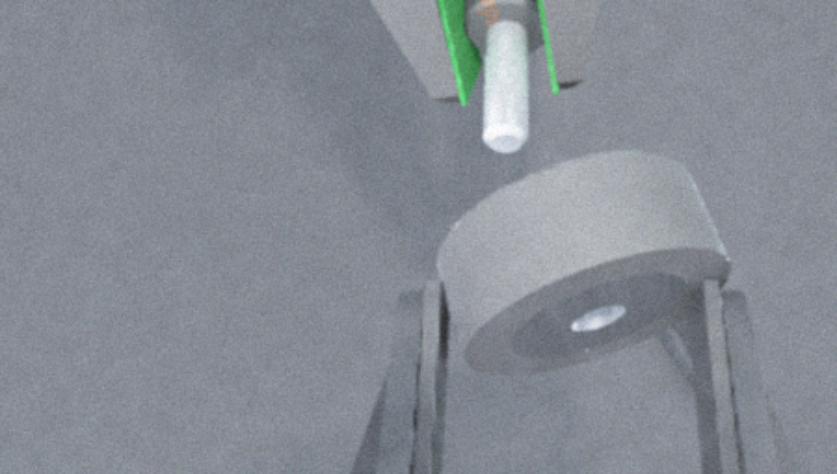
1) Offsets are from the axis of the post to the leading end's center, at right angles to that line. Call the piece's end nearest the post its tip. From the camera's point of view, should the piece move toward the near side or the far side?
Toward the near side.
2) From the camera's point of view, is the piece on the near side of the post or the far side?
The far side.
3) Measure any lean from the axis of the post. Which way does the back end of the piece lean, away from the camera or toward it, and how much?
Away from the camera, 2 degrees.
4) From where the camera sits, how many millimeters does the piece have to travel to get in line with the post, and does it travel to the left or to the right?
7 mm, to the left
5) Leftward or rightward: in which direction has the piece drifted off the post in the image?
Rightward
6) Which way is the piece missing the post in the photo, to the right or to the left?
It's missing it to the right.
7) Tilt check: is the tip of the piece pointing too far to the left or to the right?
left
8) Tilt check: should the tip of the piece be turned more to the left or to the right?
right
